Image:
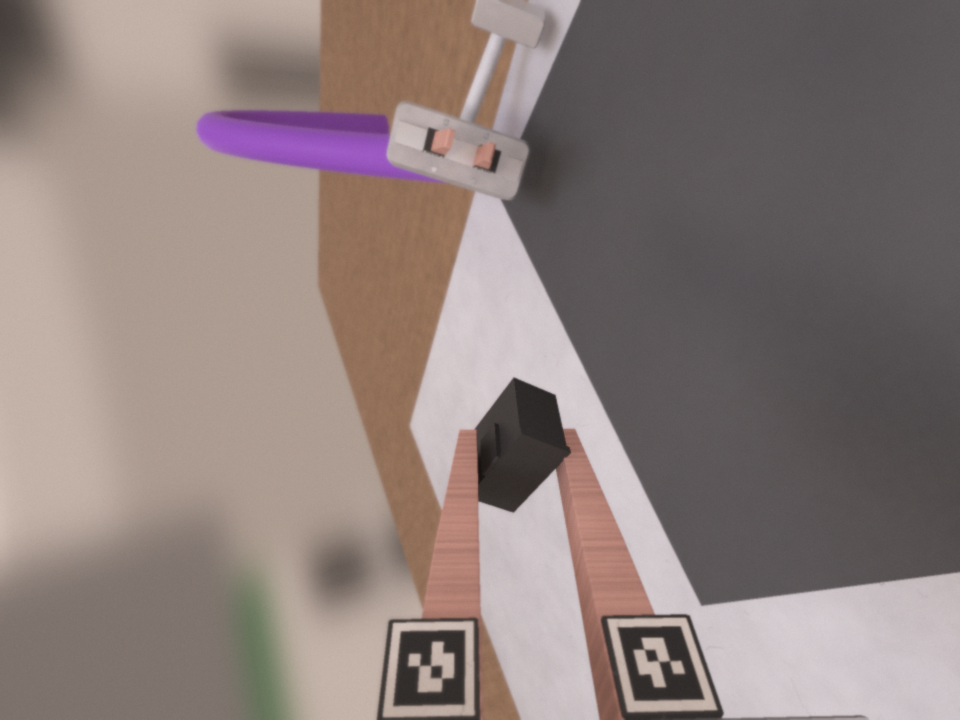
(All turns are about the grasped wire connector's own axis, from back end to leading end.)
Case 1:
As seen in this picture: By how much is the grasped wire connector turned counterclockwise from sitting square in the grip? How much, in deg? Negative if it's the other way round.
-28

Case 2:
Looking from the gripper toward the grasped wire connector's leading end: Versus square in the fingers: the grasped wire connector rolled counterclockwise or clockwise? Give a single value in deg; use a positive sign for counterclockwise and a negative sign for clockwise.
-28

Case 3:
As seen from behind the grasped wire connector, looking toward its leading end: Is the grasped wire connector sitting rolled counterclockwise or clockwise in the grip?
Clockwise
